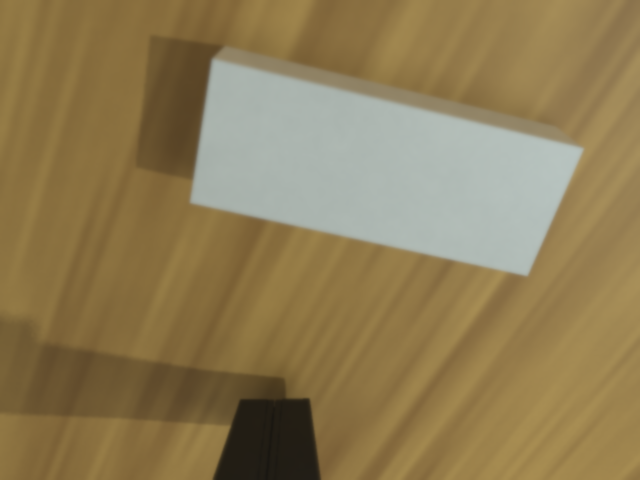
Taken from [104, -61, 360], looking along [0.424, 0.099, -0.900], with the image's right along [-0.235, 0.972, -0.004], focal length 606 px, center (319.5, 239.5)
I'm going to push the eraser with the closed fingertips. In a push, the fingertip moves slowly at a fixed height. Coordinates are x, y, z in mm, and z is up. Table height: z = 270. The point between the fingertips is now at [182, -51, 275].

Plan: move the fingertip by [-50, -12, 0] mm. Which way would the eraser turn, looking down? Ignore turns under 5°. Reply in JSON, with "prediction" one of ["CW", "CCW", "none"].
{"prediction": "CW"}

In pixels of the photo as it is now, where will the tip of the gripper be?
[269, 151]

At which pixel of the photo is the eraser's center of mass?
[379, 163]
